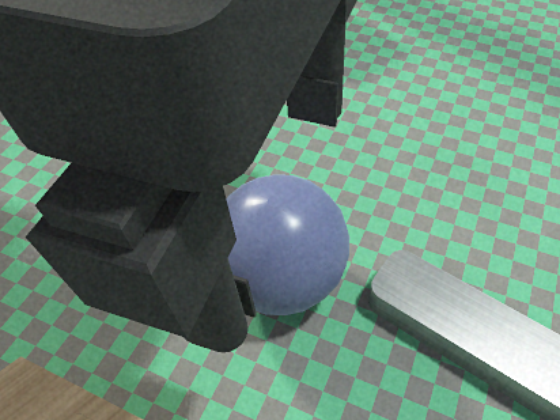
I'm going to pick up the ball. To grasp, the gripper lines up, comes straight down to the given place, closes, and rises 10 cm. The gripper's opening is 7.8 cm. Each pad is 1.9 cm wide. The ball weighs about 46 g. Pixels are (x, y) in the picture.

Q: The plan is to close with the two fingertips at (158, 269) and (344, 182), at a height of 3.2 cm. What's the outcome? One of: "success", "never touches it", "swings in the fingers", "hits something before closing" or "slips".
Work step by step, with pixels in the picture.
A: Way in: clear.
The fingers overlap it by 2.0 cm from their tips.
Width at the pads: 5.0 cm
Once gripped, the pads press on it about 10° from head-on.
Weight: about 46 g
Center of mass: (279, 244), 0.9 cm horizontally from the middle of where it's gripped
The pads can hold that.
Answer: success
